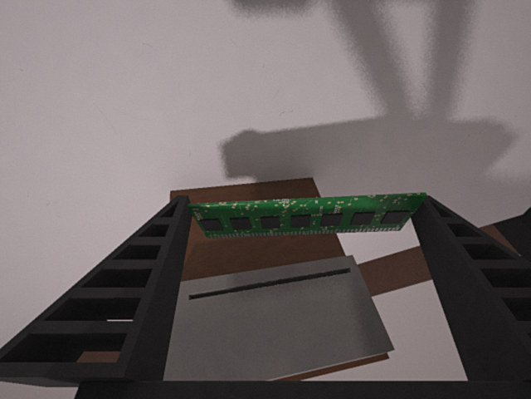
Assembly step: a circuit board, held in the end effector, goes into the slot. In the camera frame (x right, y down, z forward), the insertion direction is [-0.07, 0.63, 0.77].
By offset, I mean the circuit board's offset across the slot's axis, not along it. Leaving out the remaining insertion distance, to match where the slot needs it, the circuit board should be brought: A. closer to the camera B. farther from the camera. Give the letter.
A
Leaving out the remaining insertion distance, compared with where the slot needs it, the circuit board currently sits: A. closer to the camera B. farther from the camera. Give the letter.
B
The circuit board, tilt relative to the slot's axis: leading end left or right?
Right
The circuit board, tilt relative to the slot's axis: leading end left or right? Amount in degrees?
7 degrees right
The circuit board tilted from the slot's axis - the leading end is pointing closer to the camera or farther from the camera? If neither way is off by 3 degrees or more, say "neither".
Farther
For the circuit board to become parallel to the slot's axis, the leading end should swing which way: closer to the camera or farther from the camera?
Closer
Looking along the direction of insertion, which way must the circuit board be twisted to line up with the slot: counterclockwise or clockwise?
counterclockwise
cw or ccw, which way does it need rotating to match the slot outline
ccw
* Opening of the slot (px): (274, 282)
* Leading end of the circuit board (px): (300, 233)
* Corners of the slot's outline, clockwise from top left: (191, 294), (347, 268), (349, 272), (191, 299)
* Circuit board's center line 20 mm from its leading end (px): (302, 213)
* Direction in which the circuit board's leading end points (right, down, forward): [0.09, 0.56, 0.82]
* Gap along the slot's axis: 39 mm
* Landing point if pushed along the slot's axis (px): (289, 265)
